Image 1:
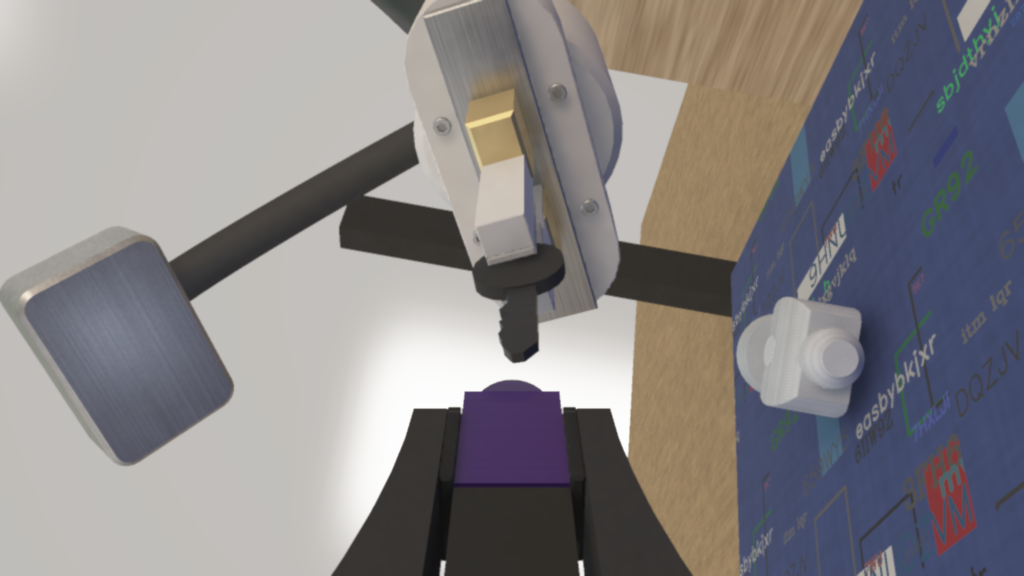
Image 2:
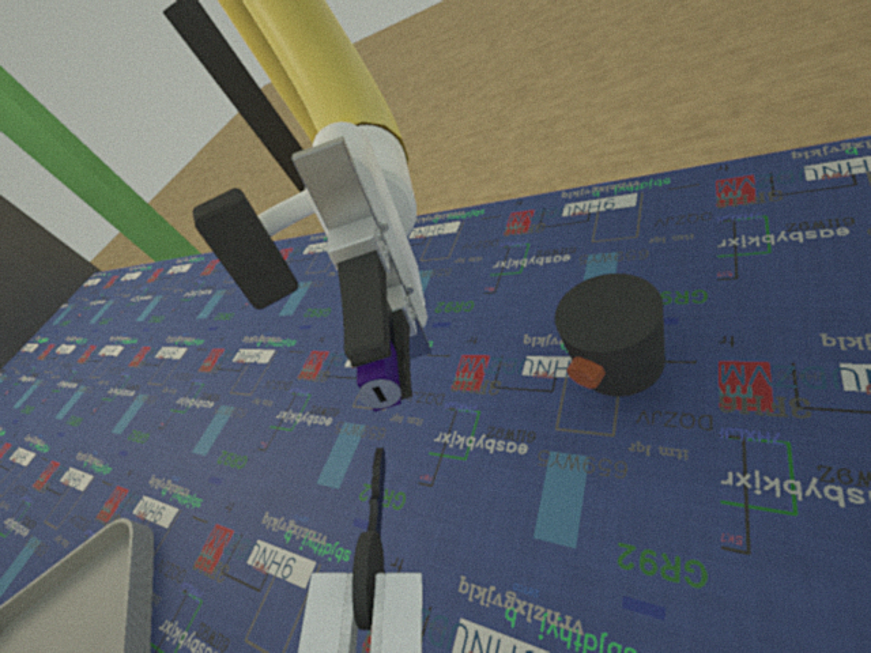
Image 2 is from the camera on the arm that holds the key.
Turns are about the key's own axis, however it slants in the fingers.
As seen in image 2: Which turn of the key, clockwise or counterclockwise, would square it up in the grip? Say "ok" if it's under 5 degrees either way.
Clockwise
